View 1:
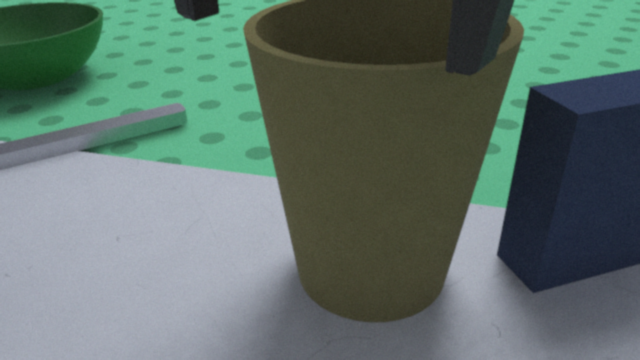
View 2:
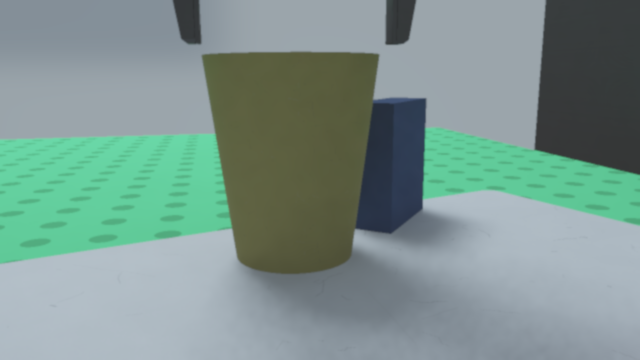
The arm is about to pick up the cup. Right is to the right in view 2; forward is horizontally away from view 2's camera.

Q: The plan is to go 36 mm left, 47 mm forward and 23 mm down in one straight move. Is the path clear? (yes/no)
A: no
